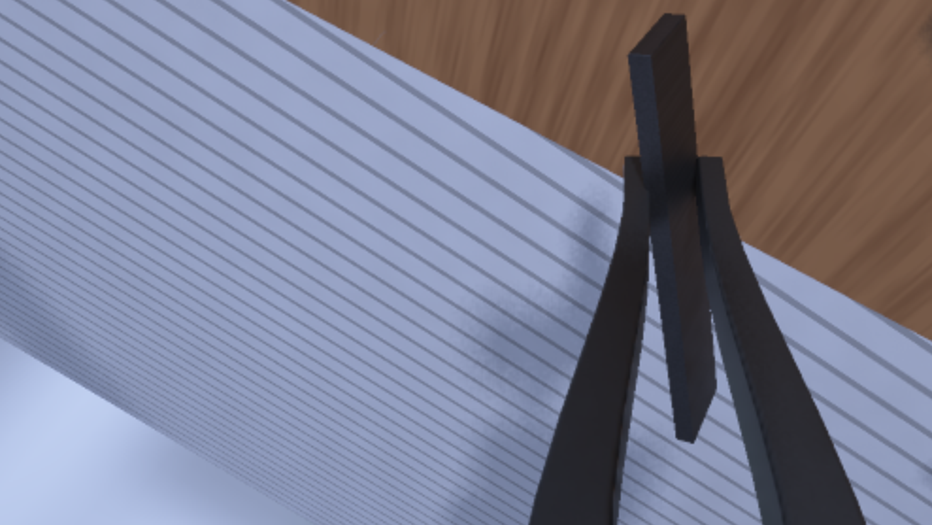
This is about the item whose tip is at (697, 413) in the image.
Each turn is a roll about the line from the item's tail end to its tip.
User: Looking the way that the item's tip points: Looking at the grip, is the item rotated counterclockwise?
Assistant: No
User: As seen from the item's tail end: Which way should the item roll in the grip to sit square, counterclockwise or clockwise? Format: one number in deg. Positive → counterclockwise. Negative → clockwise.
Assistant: 23
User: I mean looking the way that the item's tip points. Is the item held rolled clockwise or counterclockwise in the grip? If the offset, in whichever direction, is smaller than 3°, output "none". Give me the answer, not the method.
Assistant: Clockwise
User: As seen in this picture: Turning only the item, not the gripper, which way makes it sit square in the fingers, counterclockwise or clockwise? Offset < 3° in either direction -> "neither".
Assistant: Counterclockwise
